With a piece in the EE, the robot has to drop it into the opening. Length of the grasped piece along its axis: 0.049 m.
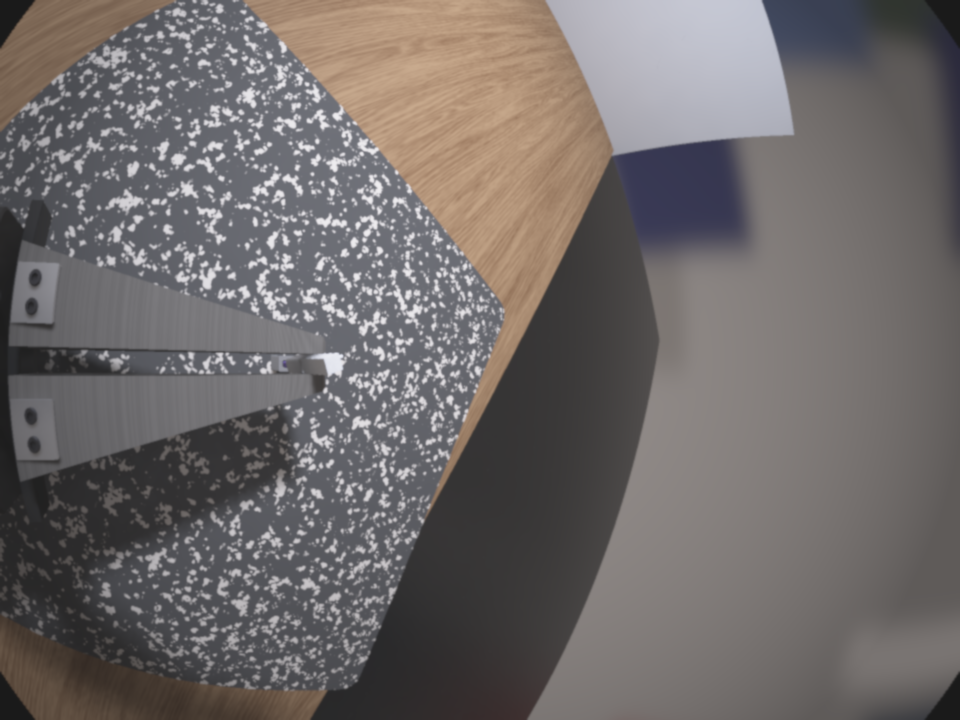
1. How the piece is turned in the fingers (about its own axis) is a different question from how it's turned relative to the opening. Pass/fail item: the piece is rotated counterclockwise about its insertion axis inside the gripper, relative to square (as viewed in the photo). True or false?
True
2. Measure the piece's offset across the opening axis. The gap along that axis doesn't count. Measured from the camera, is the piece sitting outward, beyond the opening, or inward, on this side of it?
Inward
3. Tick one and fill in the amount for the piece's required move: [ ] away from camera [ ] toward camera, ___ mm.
Away from camera, 4 mm
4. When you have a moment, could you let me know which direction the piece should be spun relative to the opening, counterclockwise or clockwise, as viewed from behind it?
Clockwise
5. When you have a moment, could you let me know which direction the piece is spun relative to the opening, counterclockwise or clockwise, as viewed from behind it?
Counterclockwise
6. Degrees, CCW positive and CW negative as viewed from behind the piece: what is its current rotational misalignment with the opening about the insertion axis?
17.4°
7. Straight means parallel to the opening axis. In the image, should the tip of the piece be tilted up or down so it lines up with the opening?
up
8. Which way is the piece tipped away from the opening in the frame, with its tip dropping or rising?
dropping
